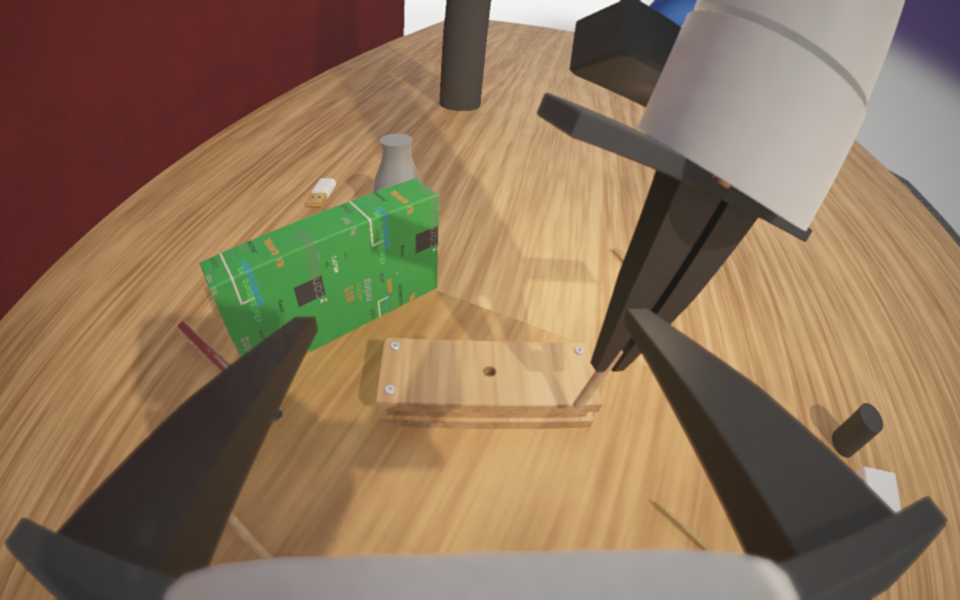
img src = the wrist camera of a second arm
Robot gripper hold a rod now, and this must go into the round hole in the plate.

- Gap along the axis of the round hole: 6.9 mm
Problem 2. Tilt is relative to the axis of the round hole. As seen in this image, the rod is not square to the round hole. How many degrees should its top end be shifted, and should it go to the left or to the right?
11 degrees, to the left
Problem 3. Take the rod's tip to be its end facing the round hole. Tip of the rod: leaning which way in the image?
Left
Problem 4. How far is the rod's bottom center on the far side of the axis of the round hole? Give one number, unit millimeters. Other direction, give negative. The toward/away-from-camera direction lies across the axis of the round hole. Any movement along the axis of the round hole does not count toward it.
-9.1
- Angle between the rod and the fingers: 0°
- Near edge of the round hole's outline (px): x=487, y=376
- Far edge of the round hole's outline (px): x=491, y=366
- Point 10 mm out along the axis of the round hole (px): x=491, y=356
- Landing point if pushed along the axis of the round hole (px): x=573, y=414
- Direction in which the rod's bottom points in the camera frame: [-0.33, 0.79, 0.52]
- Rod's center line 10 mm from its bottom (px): x=590, y=388
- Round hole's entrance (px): x=489, y=371
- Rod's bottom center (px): x=577, y=405
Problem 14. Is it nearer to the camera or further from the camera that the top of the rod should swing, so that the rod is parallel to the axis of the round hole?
Nearer
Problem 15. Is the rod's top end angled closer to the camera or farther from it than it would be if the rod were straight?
It's angled farther from the camera.
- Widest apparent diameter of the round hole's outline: 13 px
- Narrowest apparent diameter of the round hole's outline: 10 px
